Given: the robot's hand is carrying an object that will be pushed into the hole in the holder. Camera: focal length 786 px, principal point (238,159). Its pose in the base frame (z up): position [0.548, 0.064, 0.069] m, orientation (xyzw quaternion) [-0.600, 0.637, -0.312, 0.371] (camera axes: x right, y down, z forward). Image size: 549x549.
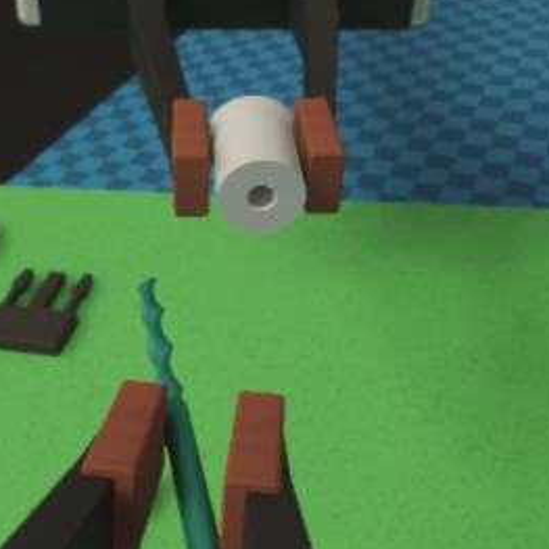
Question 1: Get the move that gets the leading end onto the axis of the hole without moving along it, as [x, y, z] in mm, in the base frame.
[1.2, -24.6, 16.1]
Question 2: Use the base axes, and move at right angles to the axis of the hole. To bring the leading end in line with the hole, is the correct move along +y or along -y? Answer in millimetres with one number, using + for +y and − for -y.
-24.6
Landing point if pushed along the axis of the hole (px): (147,276)
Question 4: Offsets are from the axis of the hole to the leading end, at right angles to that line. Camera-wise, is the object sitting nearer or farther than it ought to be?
farther
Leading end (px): (146,284)
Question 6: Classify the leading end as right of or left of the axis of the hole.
Left
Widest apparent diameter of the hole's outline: 27 px
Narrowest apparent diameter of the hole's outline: 22 px
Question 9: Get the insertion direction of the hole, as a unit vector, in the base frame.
[1.00, 0.06, 0.02]
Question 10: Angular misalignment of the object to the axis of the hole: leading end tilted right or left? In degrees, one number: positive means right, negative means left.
-9.0
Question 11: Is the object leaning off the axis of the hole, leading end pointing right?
No
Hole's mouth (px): (261,197)
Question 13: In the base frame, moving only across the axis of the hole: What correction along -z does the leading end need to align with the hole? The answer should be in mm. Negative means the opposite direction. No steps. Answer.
-16.1
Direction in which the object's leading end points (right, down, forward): [-0.22, -0.39, 0.89]
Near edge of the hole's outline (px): (261,186)
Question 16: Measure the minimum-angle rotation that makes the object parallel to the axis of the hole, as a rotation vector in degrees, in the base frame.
[1, -8, -10]
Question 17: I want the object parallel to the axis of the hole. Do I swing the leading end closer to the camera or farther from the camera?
Closer
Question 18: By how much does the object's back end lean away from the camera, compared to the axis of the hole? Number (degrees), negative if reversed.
-9.1
